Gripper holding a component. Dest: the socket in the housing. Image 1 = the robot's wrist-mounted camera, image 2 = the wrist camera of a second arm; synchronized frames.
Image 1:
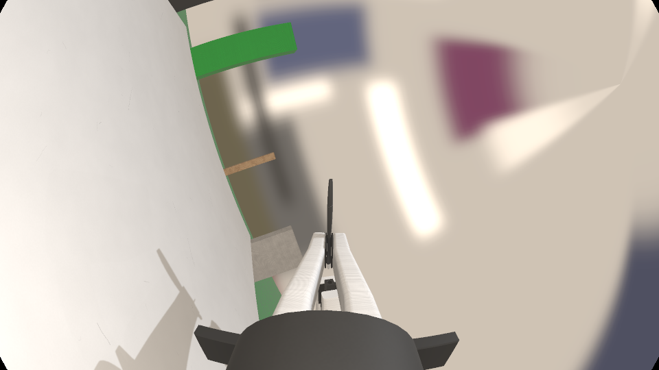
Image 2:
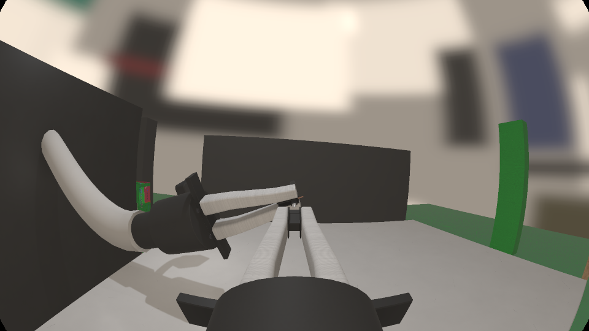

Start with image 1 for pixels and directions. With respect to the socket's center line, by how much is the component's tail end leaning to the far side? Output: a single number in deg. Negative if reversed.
-2
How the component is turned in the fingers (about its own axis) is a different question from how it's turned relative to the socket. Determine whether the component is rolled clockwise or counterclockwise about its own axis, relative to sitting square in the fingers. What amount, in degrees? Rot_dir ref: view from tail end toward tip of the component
Hard to tell from this view: somewhere between 41 degrees clockwise and 10 degrees counterclockwise. A closer look or another angle would help.
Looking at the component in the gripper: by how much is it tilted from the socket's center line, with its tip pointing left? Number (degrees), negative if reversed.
1
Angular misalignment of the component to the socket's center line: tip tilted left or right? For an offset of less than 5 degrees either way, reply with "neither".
neither
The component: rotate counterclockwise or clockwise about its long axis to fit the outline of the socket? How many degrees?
Hard to tell from this view: somewhere between 6 degrees clockwise and 44 degrees counterclockwise. A closer look or another angle would help.
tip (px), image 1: (328, 268)
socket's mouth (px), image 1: (329, 282)
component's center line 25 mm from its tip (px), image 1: (329, 240)
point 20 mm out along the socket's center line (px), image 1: (329, 261)
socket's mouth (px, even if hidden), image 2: (294, 213)
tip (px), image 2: (294, 207)
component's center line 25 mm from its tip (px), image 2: (293, 196)
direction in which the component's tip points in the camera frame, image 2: [0.04, 0.27, -0.96]
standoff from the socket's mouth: 14.0 mm
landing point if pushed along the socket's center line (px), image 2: (294, 214)
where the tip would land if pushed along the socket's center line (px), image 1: (328, 282)
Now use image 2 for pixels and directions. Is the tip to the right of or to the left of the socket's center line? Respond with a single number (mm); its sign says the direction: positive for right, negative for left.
-0.1
